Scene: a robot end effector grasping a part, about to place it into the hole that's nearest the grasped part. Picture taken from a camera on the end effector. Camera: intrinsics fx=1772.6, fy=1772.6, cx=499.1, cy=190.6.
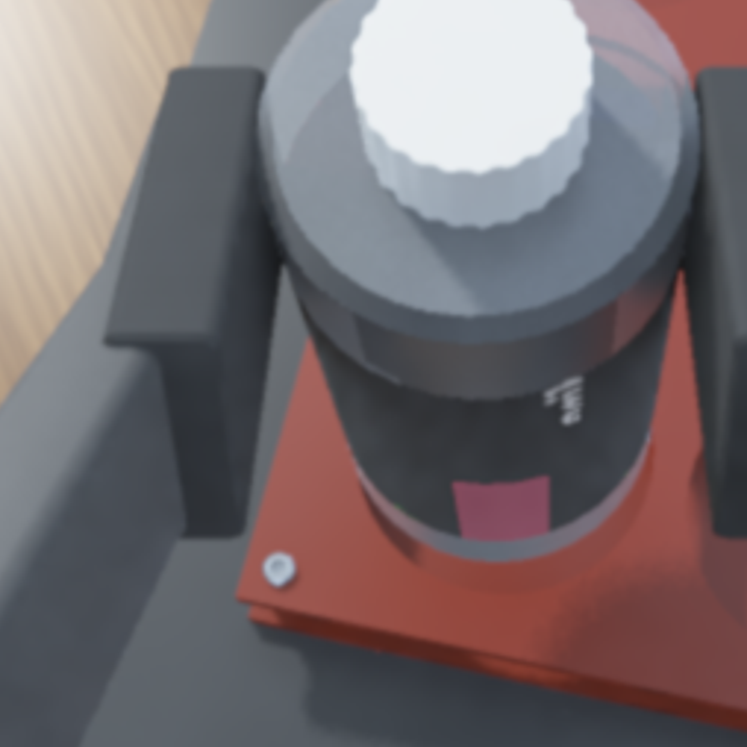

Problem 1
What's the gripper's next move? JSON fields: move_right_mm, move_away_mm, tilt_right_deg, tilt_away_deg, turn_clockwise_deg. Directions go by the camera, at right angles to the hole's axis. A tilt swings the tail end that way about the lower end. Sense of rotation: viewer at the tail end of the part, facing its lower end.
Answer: {"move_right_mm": 0.9, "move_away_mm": 6.5, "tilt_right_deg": 1, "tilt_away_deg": 1, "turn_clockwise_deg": 0}
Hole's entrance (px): (504, 445)
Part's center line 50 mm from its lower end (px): (488, 281)
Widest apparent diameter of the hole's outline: 298 px
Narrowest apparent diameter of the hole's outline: 285 px
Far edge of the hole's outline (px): (505, 306)
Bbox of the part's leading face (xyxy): [362, 286, 636, 549]
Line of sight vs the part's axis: 18°
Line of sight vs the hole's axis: 17°
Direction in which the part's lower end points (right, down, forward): [0.02, 0.42, 0.91]
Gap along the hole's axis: 35 mm
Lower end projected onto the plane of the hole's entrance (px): (498, 484)
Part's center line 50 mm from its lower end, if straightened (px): (498, 276)
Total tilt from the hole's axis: 2°
